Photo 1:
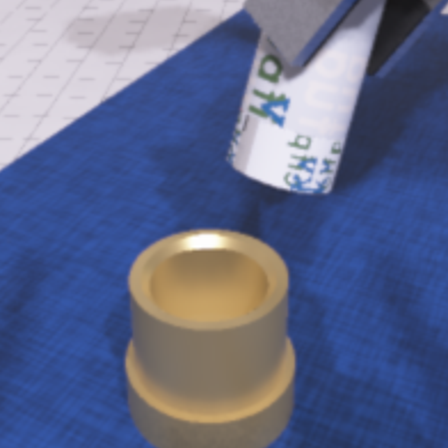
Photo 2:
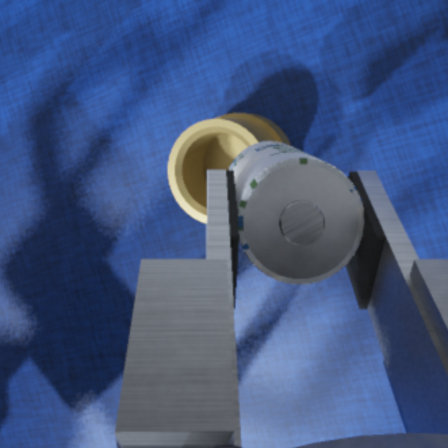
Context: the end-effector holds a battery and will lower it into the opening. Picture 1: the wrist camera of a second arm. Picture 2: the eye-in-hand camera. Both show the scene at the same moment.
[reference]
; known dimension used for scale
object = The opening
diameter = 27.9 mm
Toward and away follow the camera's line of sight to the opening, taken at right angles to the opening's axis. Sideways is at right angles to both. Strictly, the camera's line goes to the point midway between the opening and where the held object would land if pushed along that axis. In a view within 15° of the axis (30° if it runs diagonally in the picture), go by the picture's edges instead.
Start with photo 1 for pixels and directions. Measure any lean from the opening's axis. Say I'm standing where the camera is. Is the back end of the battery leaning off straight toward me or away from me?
Away
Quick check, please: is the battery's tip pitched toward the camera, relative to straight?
Yes
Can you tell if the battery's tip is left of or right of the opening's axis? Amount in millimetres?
Right, 16.7 mm
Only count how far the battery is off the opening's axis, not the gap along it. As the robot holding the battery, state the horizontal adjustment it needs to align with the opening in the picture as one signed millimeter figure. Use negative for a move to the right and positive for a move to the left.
+16.7 mm
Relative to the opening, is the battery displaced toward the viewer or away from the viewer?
Away from the viewer
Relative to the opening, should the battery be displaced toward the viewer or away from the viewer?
Toward the viewer
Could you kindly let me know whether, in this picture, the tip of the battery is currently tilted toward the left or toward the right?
The tip is tilted toward the left.
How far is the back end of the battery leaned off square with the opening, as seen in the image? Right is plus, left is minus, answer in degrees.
15°
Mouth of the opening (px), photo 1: [208, 275]
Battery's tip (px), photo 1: [278, 174]
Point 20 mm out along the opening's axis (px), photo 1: [207, 200]
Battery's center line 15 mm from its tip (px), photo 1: [295, 115]
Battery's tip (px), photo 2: [269, 184]
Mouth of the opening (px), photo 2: [216, 172]
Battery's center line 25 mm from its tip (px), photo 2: [282, 199]
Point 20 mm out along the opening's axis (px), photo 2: [194, 179]
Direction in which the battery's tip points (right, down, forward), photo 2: [-0.03, -0.06, 1.00]
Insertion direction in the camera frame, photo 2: [0.34, -0.04, 0.94]
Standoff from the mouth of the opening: 17.5 mm
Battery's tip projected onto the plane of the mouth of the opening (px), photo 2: [282, 177]
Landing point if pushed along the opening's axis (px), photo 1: [277, 235]
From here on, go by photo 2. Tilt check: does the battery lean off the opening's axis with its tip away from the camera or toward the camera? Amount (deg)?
Away, 20 degrees
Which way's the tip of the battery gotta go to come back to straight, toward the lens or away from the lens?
Toward
